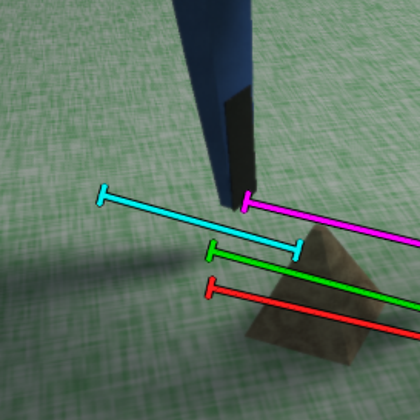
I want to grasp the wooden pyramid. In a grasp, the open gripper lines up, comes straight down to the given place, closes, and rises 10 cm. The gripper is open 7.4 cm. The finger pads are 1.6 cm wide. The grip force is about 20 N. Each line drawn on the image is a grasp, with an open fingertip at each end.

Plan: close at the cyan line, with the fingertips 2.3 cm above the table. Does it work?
No
